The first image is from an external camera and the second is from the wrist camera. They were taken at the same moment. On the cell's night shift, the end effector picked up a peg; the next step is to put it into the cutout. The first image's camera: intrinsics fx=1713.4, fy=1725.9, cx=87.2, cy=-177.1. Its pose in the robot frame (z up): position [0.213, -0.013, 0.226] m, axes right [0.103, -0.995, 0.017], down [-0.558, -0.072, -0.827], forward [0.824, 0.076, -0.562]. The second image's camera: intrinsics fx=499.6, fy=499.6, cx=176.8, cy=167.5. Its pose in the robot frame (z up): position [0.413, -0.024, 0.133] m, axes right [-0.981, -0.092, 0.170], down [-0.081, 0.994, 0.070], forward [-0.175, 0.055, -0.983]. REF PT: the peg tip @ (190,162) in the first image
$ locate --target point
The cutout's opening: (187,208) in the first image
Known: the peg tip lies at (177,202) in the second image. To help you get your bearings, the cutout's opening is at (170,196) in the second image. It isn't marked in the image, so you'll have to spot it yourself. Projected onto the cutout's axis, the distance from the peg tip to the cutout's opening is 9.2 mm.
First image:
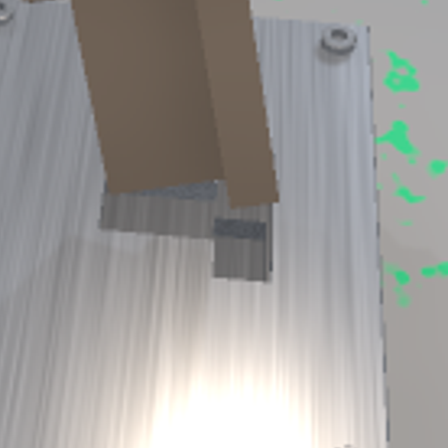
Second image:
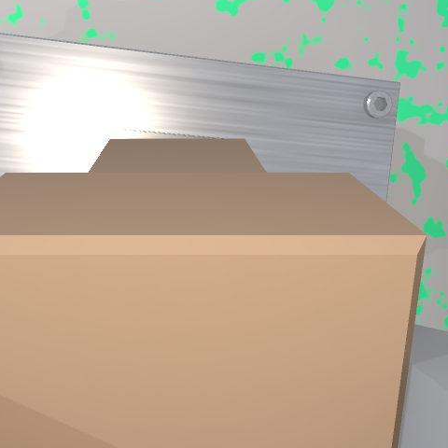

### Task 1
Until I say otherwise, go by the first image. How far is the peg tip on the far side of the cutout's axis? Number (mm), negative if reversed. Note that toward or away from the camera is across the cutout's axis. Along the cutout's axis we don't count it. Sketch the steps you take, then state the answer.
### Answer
Tip at (190,162), cutout at (187,208)
Gap along the axis ≈ 9.2 mm
Pushed straight in, it lands at (187,206)
Its miss has a component of 1.2 px away from the camera
Scale that way ≈ 4.94 px/mm
Offset = 1.2 / 4.94 = 0.2 mm
Answer: +0.2
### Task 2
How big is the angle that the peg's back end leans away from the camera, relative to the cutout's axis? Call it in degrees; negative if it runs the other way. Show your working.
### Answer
Tip at (190,162)
20 mm back along its center line: (170,48)
If it were straight, that would be at (197,61)
The difference has a component of 14.1 px away from the camera
At about 4.73 px/mm, that's 14.1 / 4.73 = 3.0 mm
Its back end leans asin(3.0 / 20) = 9° that way, so its tip points toward the camera
Answer: +9
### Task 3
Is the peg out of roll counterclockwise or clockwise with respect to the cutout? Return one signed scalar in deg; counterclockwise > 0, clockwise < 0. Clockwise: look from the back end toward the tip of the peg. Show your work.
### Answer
Across its tip, its midline runs from (109,174) to (272,151)
Matched to the cutout, that would run from (109,168) to (272,156)
So it's rolled about 6° counterclockwise
Answer: +6
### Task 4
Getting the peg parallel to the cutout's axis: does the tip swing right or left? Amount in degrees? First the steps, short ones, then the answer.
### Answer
Tip at (190,162)
20 mm back along its center line: (170,48)
If it were straight, that would be at (197,61)
The difference has a component of 28.3 px left
At about 7.01 px/mm, that's 28.3 / 7.01 = 4.0 mm
Its back end leans asin(4.0 / 20) = 12° that way, so its tip points right
Answer: Left, 12°
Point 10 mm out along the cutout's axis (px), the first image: (190,160)
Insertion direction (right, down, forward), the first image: [-0.02, 0.83, 0.56]
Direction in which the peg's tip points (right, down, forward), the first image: [0.17, 0.90, 0.41]
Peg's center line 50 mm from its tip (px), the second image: (177,381)
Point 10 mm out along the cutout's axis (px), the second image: (179,203)
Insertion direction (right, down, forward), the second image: [-0.17, -0.07, 0.98]
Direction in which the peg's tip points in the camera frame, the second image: [0.00, -0.26, 0.97]
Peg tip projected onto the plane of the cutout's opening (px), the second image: (169,196)
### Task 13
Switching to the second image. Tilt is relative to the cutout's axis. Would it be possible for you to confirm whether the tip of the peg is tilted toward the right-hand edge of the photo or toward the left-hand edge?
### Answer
It is tilted toward the right-hand edge.
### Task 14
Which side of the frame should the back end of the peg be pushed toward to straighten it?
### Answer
Right
